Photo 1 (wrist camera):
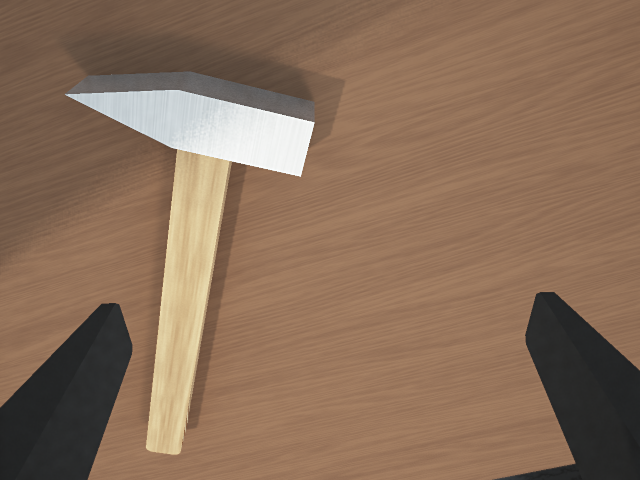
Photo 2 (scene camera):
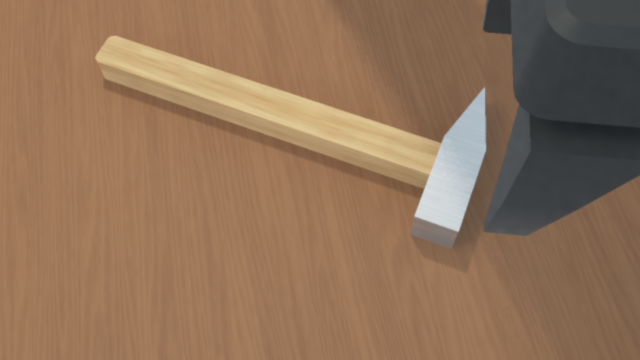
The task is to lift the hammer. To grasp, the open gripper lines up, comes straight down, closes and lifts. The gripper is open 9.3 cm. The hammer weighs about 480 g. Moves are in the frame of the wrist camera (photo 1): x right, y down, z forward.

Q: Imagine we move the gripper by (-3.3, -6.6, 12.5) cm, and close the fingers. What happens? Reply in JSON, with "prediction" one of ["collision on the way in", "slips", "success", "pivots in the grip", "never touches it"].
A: {"prediction": "success"}

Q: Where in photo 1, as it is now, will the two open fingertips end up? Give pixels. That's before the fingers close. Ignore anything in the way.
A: (155, 141) and (351, 136)

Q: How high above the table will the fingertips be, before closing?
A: 0.3 cm
